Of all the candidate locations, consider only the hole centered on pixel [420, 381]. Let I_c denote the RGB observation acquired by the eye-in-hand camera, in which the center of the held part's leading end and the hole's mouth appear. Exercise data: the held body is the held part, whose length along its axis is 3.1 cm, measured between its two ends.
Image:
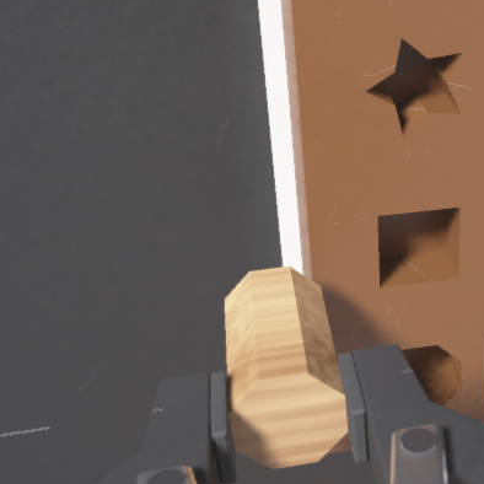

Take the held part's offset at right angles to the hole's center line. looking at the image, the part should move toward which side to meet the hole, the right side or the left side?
the right side
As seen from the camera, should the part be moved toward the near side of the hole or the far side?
far
